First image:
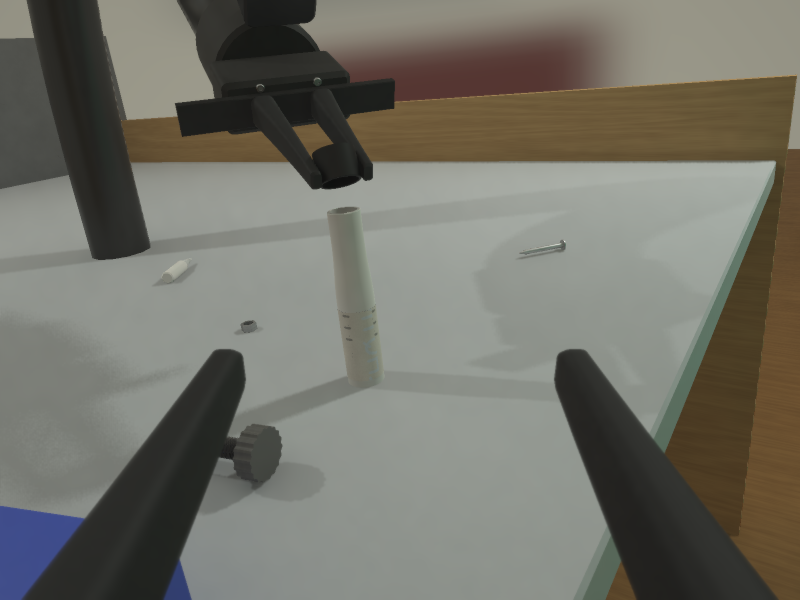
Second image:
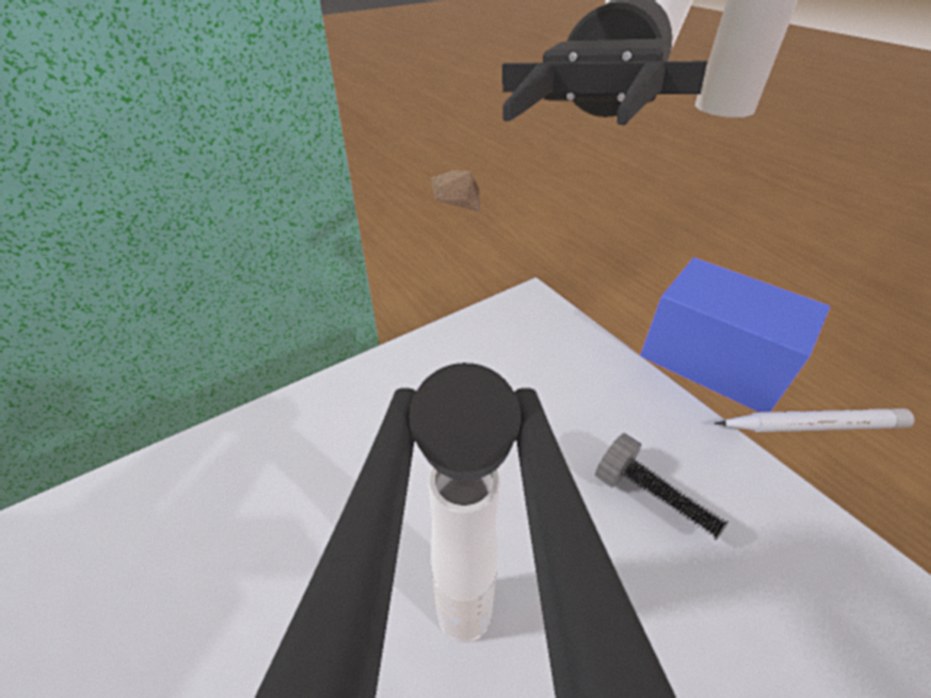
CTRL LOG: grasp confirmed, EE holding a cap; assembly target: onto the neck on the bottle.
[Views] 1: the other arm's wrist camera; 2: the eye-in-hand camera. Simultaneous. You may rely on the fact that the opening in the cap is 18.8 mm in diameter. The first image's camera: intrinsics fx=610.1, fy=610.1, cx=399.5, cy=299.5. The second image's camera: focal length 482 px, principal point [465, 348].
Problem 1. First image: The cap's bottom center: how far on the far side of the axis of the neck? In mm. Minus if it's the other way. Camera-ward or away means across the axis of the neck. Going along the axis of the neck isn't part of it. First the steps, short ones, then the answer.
The first image: bottom at [340, 182], neck at [343, 210]
The second image: bottom at [465, 431], neck at [464, 478]
Let g be the gap along the axis, d the offset away from the first image's camera, and s the offset to the right in the first image
s ≈ 0.5 mm
In the first image it looks 13.6 mm out along the axis: 0.98 g + 0.21 d = 13.6
In the second image it looks 10.2 mm out along the axis: 0.51 g - 0.83 d + 0.24 s = 10.2
Solving: g = 14.6 mm, d = -3.2 mm
Answer: -3.2

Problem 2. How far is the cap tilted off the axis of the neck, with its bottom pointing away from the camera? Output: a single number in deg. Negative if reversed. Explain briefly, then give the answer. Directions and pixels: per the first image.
If it were straight, the cap would be seen about 80° from end-on
It's seen about 104° from end-on
Its top leans 104 - 80 = 24° away from the camera, so its bottom points towards the camera
Answer: -24

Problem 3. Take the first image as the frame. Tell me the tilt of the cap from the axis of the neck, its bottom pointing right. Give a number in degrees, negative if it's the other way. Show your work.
Bottom at [340, 182]
10 mm back along its center line: [335, 163]
If it were straight, that would be at [337, 162]
The difference has a component of 2.1 px left
At about 2.04 px/mm, that's 2.1 / 2.04 = 1.0 mm
Its top leans asin(1.0 / 10) = 6° that way, so its bottom points right
Answer: +6
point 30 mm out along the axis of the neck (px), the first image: [335, 150]
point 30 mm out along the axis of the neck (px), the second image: [463, 398]
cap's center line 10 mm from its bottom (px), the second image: [465, 421]
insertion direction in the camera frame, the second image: [0.00, 0.71, 0.70]
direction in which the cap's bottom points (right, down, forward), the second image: [0.01, 0.36, 0.93]
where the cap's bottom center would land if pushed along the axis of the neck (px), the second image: [465, 466]
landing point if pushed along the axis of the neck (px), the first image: [344, 211]

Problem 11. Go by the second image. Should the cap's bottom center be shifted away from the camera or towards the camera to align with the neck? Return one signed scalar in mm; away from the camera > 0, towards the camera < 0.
-3.2

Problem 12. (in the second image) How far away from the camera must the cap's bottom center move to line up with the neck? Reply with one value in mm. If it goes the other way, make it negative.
-3.2
